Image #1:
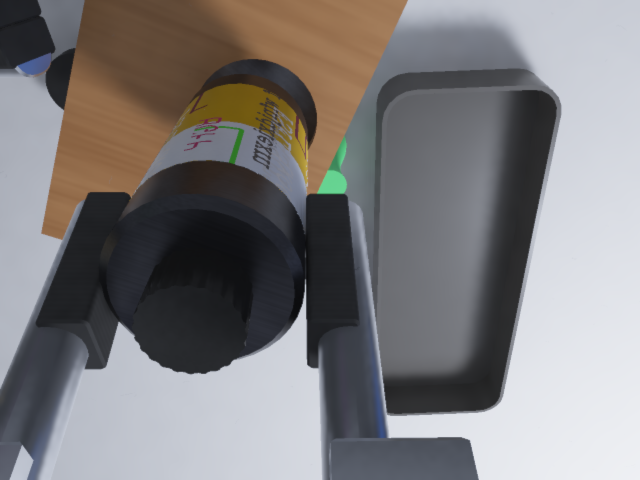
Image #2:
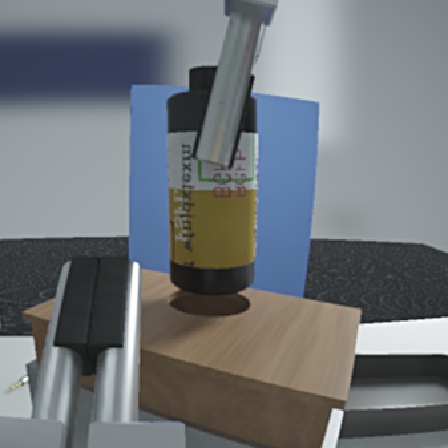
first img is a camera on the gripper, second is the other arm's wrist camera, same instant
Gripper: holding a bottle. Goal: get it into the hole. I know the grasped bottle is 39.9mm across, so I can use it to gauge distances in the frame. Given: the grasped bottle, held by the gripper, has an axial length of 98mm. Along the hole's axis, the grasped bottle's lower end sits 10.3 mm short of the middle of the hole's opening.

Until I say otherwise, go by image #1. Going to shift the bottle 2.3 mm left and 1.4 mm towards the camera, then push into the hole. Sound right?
Not yet. That move goes the wrong way. Tilt the bottle's tail end 2.3° away from the camera, pivoting on its leading end. Move the bottle 2.3 mm right and 1.4 mm towards the camera. Then push it straight in.

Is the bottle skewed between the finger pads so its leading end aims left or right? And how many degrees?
1.3° right
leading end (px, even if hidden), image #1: [246, 134]
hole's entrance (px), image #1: [256, 120]
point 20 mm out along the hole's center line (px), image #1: [251, 144]
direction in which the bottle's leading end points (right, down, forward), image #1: [-0.01, -0.51, 0.86]
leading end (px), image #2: [211, 282]
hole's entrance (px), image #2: [209, 300]
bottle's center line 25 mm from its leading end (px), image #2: [212, 230]
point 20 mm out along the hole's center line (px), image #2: [211, 261]
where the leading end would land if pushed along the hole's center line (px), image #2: [210, 302]
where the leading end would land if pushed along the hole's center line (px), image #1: [248, 122]

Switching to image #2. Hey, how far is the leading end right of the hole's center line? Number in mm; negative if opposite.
0.8

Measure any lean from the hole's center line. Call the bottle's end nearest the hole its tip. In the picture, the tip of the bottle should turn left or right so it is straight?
left

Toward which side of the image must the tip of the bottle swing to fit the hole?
Left
